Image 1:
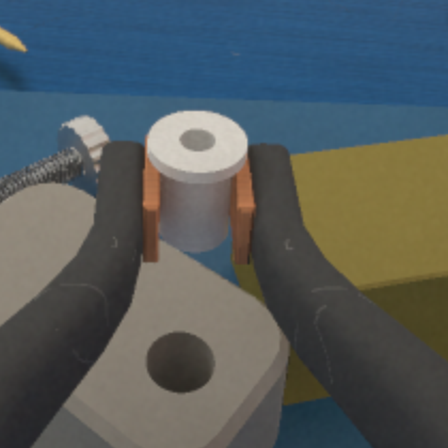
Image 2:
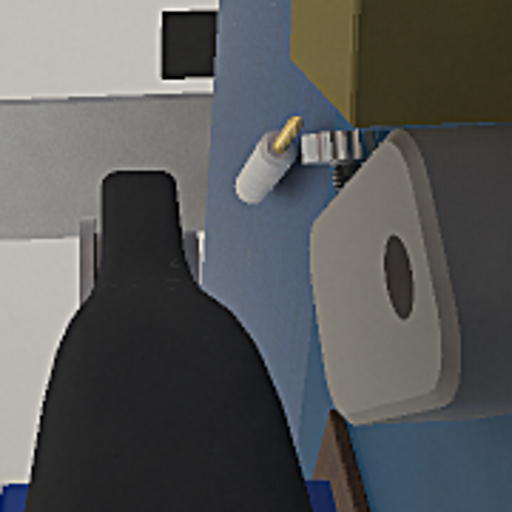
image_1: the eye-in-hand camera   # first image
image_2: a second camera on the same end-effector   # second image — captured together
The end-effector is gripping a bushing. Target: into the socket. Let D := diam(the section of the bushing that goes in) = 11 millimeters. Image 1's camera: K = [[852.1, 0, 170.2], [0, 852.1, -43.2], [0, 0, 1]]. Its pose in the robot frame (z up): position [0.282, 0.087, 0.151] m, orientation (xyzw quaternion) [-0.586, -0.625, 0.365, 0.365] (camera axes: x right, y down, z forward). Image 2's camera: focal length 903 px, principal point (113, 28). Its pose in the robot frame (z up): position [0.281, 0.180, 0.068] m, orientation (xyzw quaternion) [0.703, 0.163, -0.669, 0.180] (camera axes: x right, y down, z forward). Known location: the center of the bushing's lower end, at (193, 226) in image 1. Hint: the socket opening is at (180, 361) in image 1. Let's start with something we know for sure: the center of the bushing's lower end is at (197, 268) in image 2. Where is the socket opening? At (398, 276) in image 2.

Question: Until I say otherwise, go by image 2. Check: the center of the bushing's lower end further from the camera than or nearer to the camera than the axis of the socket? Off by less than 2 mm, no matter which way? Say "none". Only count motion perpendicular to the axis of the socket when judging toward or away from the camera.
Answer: none
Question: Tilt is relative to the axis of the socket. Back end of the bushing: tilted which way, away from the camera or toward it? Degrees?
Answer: Away from the camera, 2°
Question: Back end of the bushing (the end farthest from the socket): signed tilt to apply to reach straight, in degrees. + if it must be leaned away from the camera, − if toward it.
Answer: -2°
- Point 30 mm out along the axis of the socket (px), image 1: (187, 231)
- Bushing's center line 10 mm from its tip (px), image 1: (195, 175)
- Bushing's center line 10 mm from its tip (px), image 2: (127, 269)
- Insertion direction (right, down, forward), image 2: [1.00, -0.03, 0.04]
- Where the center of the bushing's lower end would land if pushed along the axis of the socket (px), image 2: (393, 259)
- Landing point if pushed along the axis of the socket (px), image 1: (186, 348)
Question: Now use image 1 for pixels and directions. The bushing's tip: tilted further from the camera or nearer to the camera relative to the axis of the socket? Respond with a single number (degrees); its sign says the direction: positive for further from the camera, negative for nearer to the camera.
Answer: -3
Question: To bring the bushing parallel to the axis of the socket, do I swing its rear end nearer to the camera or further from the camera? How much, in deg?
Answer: 3° nearer
